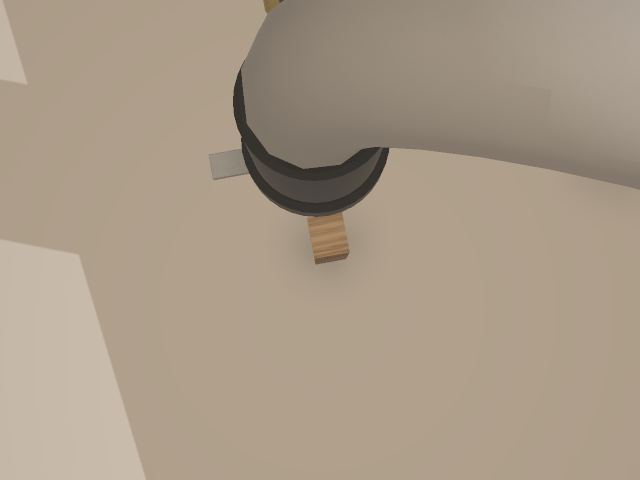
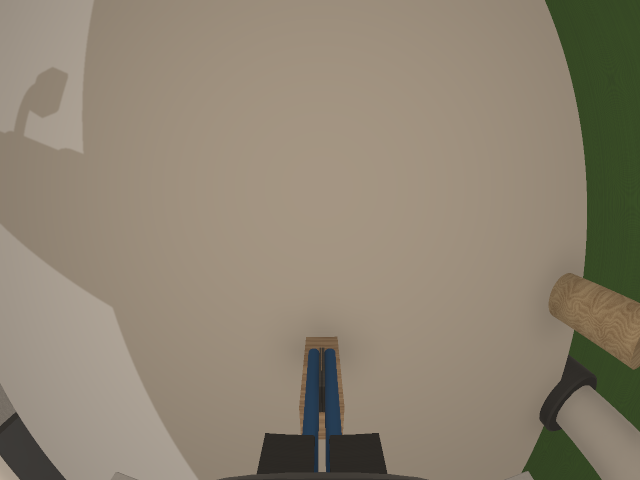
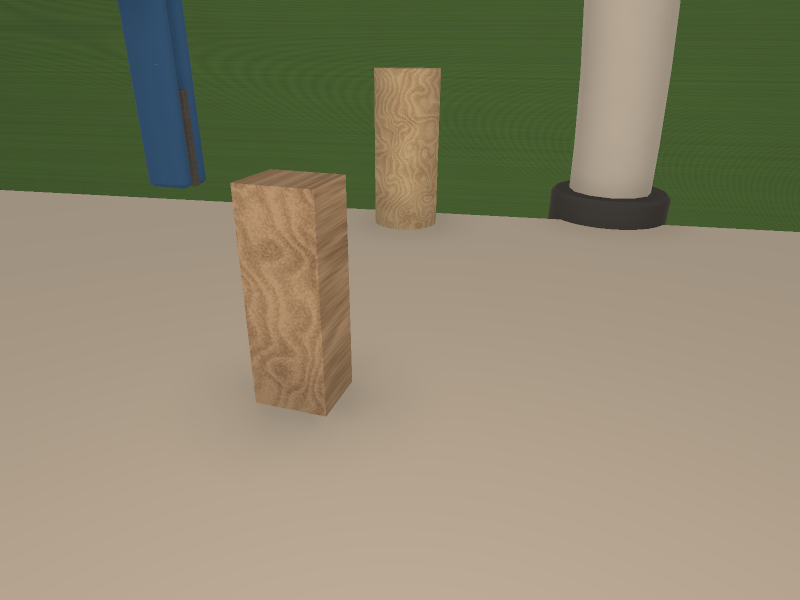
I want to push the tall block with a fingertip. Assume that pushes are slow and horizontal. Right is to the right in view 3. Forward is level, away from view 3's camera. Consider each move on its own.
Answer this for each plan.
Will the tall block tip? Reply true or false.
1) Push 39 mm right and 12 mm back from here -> true
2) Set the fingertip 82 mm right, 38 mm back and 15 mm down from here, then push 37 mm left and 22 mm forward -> true
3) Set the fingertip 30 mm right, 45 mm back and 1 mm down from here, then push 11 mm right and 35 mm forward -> true
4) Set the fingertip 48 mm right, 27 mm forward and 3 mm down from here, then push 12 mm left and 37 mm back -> true
